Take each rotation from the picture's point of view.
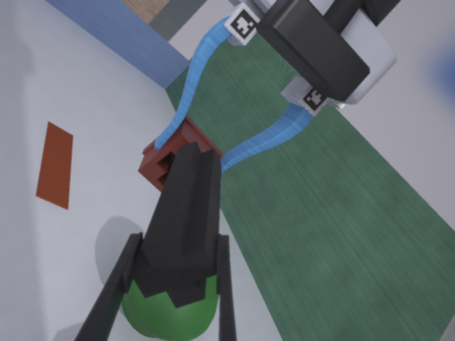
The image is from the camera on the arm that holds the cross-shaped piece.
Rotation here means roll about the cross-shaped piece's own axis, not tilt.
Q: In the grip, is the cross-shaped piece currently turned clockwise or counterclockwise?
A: counterclockwise
